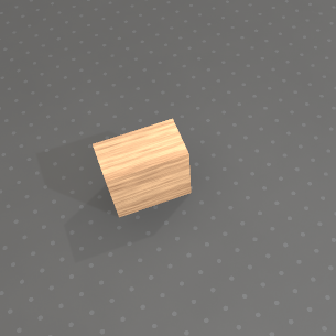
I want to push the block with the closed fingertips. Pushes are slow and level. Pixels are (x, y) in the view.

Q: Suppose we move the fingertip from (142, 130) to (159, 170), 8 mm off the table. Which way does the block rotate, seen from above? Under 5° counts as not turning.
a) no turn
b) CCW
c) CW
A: c
